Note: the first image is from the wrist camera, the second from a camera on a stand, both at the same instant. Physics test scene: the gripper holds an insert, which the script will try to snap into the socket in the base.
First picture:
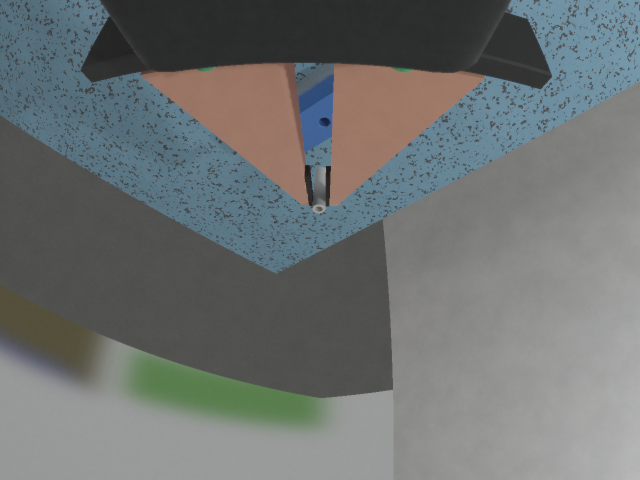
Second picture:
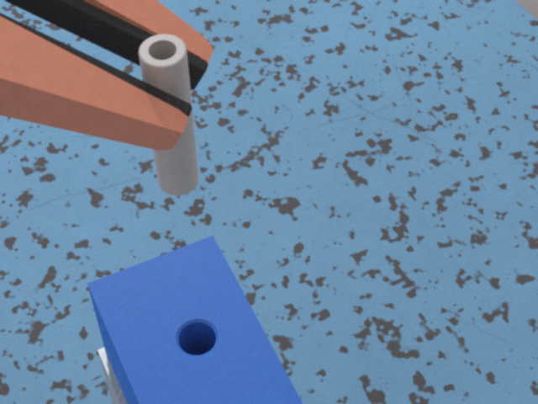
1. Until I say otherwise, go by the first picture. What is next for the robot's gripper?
It's lined up and straight, so slide it straight in.
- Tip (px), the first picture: (321, 171)
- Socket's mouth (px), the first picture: (324, 122)
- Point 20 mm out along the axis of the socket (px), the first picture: (323, 139)
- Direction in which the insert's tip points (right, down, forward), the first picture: [0.05, -0.81, 0.59]
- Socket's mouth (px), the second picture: (197, 337)
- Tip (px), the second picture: (178, 179)
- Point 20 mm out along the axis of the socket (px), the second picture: (190, 283)
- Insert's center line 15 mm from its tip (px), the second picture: (170, 117)
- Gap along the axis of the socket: 51.1 mm
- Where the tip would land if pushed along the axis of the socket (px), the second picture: (197, 337)
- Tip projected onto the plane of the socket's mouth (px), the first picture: (324, 122)

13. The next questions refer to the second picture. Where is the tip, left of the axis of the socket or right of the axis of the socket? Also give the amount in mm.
Right, 0.1 mm

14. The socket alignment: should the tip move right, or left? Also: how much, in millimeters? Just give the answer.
Left, 0.1 mm
